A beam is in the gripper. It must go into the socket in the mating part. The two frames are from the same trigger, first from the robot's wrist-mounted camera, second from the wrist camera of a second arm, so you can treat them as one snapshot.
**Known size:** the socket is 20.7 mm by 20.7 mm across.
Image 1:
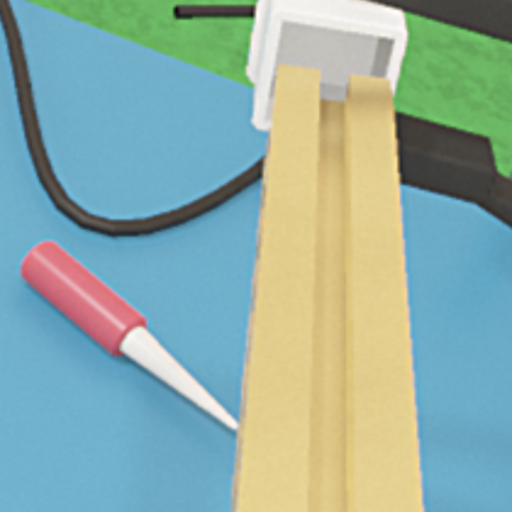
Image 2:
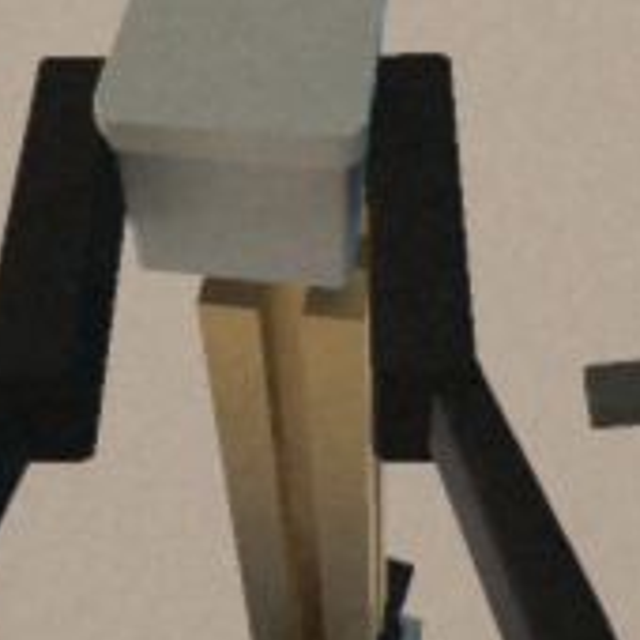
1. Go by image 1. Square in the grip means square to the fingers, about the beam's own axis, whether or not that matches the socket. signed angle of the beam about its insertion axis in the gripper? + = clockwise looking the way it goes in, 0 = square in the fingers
+9°
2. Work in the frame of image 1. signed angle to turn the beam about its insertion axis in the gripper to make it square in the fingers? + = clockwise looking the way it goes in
-9°
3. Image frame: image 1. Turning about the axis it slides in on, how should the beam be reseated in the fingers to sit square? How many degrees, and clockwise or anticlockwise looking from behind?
9 degrees anticlockwise
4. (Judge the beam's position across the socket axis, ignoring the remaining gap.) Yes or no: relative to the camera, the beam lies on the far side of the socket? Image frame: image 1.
Yes
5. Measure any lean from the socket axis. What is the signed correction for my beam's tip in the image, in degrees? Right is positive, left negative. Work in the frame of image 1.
-2°
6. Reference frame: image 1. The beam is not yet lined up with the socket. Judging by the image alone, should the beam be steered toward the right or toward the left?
Toward the right
